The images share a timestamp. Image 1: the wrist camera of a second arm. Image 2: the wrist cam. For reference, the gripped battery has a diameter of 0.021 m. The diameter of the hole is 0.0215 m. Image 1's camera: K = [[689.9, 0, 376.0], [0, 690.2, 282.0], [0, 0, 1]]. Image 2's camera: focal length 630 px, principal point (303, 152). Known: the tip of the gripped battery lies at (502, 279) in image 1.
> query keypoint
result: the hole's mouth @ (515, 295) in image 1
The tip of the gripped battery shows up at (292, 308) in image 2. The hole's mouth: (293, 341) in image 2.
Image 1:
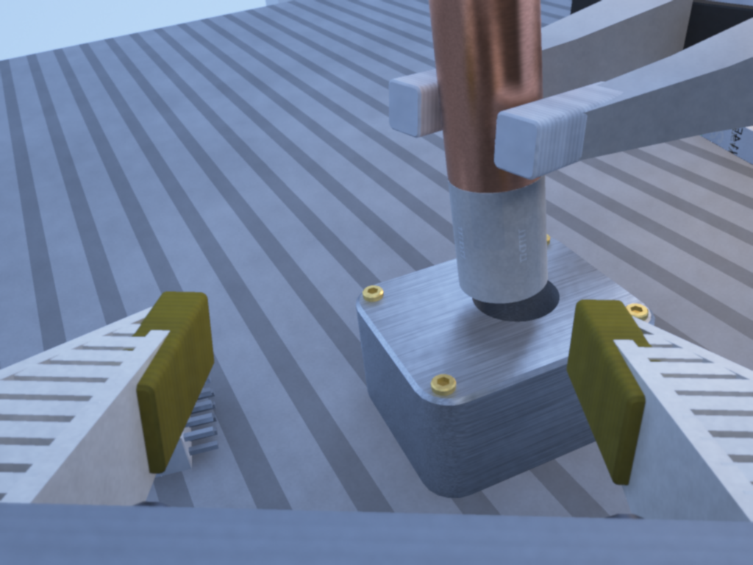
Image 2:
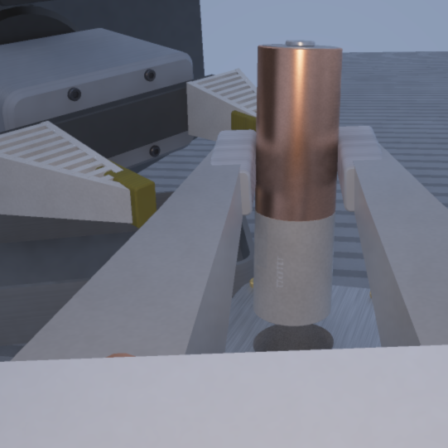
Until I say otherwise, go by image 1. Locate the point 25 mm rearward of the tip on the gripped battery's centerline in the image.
(496, 184)
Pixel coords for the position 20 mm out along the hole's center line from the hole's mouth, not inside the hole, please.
(516, 225)
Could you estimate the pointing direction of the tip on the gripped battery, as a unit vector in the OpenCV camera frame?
[0.15, 0.83, 0.53]
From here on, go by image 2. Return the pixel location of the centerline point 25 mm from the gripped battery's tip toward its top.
(294, 220)
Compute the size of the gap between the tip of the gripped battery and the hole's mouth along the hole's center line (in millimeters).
7.2
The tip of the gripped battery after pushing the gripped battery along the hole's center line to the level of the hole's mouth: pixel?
(292, 332)
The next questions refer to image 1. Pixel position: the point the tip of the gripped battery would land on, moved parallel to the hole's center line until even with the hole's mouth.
(502, 303)
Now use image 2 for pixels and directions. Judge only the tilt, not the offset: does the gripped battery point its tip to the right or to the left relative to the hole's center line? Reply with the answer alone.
Left
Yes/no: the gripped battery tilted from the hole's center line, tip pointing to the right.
No
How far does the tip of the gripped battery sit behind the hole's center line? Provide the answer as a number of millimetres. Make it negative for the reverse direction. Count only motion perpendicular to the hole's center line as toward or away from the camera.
4.7
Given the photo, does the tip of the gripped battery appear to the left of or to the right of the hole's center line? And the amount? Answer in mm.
0.0 mm
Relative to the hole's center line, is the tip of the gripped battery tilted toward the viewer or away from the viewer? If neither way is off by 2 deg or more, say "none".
none
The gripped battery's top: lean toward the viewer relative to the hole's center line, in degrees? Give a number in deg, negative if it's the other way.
-2
